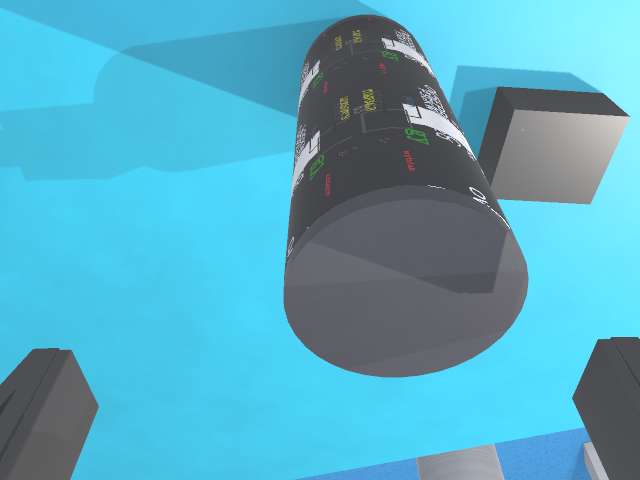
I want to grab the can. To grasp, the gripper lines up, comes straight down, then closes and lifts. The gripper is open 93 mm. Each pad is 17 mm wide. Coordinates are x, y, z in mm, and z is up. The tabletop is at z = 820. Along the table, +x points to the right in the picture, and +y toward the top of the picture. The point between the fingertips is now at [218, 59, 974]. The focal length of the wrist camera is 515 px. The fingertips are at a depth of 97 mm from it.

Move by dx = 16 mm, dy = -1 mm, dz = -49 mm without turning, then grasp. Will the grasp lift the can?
Yes
